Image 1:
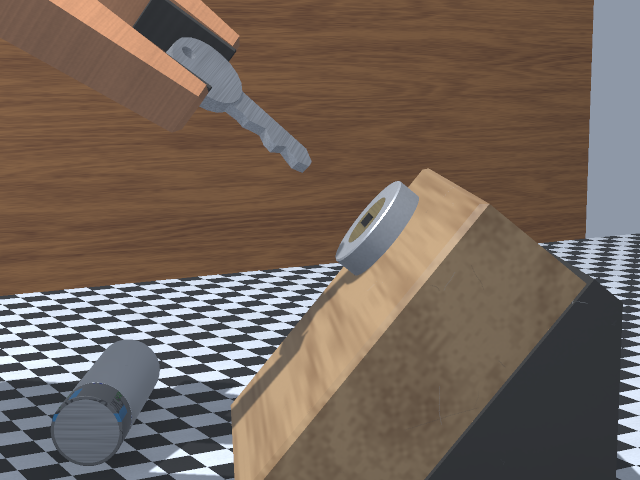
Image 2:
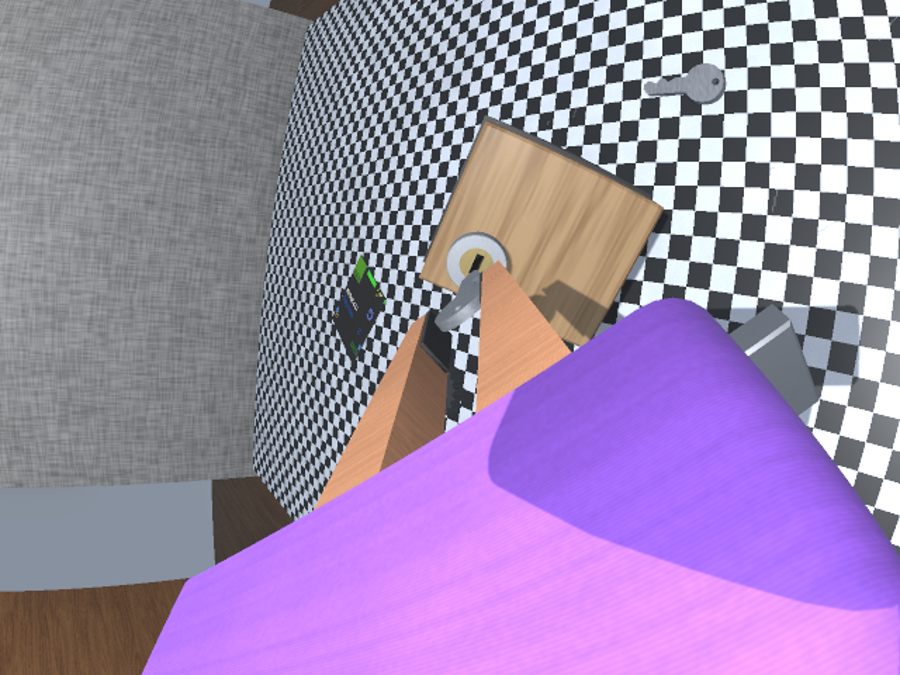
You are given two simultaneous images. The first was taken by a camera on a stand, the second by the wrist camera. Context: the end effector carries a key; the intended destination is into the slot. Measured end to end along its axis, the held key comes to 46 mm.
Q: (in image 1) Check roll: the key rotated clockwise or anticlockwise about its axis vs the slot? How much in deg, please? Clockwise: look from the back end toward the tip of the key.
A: 29° clockwise
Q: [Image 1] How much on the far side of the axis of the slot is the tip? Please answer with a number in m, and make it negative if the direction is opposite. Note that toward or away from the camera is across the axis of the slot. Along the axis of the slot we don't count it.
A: -0.002
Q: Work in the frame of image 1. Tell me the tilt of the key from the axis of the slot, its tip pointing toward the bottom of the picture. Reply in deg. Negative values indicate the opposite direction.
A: 3
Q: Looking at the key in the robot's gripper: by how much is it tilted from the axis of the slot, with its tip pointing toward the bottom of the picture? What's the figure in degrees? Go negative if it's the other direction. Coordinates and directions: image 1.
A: 3
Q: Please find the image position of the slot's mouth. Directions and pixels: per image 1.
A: (366, 220)
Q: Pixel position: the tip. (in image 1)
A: (307, 167)
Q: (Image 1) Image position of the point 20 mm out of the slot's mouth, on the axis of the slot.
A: (307, 172)
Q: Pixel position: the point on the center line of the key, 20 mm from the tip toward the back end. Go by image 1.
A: (248, 114)
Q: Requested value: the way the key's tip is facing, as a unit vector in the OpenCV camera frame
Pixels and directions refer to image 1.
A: [0.74, 0.65, 0.17]
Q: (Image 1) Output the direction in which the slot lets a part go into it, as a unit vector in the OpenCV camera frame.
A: [0.77, 0.61, 0.17]
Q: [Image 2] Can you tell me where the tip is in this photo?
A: (473, 274)
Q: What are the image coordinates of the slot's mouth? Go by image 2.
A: (476, 264)
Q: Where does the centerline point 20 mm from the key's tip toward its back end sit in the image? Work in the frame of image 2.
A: (468, 291)
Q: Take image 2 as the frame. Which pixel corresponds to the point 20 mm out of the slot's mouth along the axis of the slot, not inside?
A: (474, 279)
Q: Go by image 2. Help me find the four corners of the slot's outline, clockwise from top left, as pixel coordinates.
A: (477, 253), (484, 256), (475, 275), (468, 272)
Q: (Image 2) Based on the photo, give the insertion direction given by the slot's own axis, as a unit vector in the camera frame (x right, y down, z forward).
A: [0.09, -0.43, 0.90]
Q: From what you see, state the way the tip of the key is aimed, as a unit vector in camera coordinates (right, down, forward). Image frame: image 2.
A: [0.14, -0.41, 0.90]
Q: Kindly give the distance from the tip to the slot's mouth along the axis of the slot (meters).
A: 0.021
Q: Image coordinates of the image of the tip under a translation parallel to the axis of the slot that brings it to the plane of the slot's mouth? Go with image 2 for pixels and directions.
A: (476, 259)
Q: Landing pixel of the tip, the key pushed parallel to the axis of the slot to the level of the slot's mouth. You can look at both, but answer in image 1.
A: (370, 218)
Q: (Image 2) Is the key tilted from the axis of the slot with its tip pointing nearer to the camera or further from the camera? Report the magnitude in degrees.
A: 1° further
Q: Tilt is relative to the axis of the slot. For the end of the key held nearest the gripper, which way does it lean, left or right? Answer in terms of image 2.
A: left
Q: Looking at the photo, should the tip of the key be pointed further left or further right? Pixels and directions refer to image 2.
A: It should be pointed further left.
